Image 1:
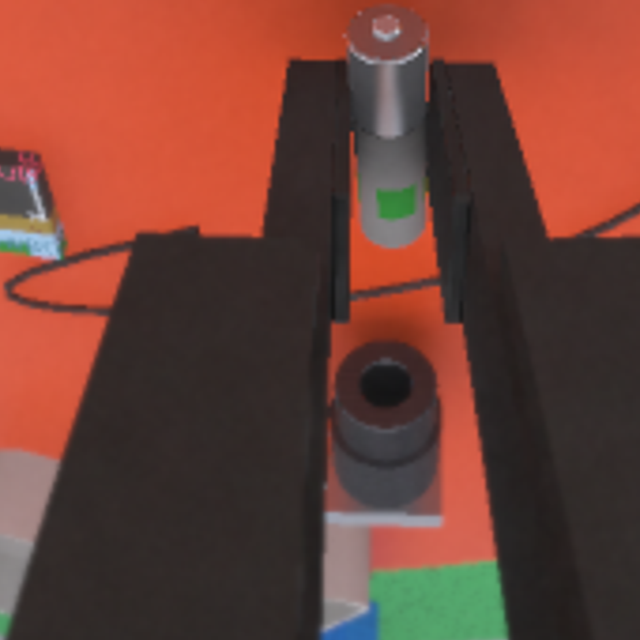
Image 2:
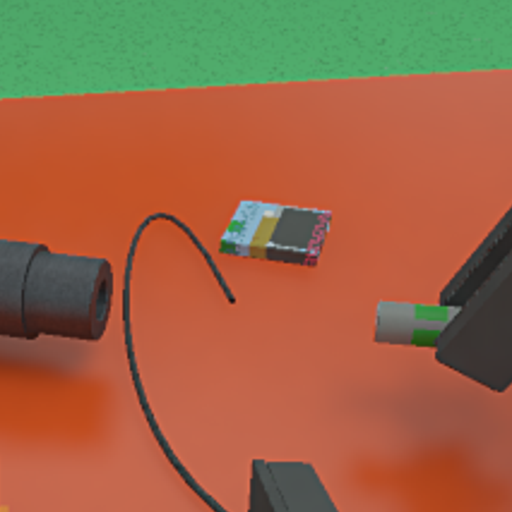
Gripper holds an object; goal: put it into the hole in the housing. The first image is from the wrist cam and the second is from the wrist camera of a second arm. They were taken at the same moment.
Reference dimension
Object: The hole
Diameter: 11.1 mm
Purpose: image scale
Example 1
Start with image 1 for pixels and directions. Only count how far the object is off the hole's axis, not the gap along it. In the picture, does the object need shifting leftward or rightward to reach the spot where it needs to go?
It needs shifting leftward.
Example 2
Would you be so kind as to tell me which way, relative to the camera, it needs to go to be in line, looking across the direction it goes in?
Away from the camera
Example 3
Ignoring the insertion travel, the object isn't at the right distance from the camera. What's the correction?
Move it farther from the camera.
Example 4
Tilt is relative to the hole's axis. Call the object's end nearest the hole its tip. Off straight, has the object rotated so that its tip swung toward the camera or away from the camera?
Away from the camera
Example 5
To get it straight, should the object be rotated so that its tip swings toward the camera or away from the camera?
Toward the camera
